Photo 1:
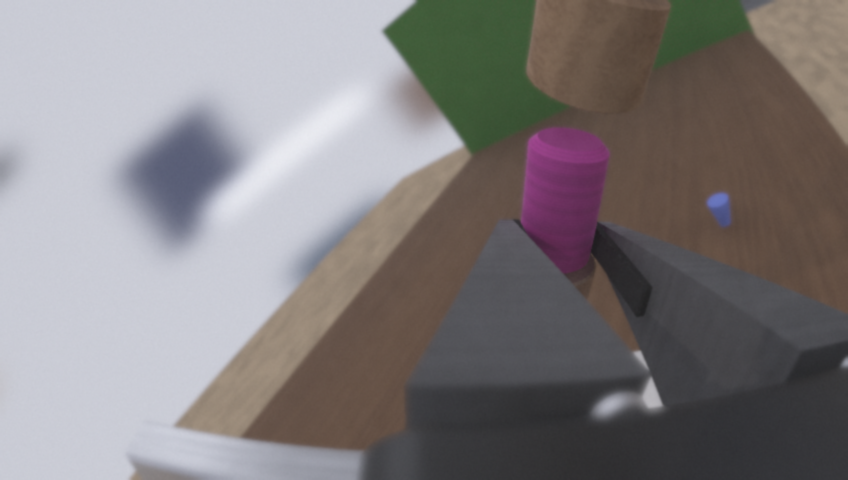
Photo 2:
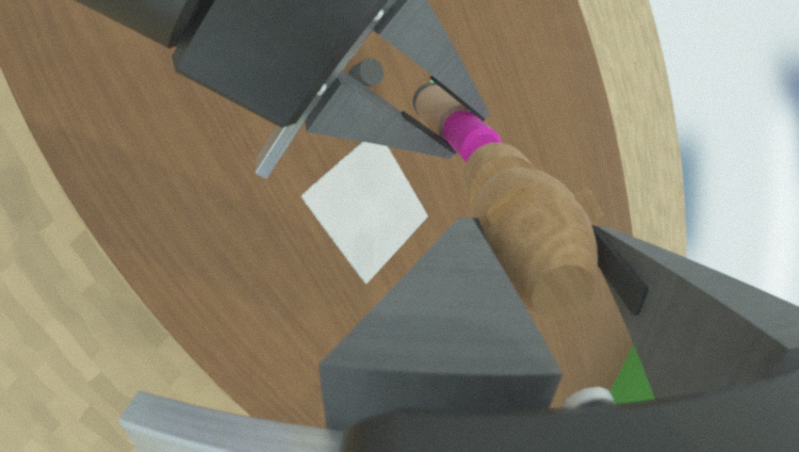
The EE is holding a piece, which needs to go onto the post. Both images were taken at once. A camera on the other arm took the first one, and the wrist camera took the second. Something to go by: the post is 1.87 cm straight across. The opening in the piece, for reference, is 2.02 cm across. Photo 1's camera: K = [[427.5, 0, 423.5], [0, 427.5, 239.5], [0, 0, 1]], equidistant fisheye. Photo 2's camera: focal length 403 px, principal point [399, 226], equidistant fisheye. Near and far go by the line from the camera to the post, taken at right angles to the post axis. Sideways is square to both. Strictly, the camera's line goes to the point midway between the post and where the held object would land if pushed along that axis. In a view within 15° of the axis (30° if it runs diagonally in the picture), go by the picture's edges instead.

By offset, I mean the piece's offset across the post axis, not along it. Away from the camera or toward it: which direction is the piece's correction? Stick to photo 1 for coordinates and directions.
Toward the camera.
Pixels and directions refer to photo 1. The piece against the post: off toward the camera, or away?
away
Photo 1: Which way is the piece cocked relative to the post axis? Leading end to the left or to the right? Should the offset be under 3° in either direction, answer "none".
left
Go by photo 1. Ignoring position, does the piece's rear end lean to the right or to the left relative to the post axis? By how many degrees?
7° right
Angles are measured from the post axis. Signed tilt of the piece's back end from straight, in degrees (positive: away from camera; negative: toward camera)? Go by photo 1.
-14°
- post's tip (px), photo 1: [570, 138]
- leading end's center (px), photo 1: [584, 81]
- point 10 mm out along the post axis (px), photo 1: [574, 95]
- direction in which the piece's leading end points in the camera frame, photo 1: [-0.01, 0.65, 0.76]
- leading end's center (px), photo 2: [496, 174]
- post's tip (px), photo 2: [483, 150]
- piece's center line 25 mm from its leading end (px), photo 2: [508, 194]
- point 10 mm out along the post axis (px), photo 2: [492, 158]
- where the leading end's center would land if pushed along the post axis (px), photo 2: [485, 163]
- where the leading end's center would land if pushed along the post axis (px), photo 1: [579, 131]
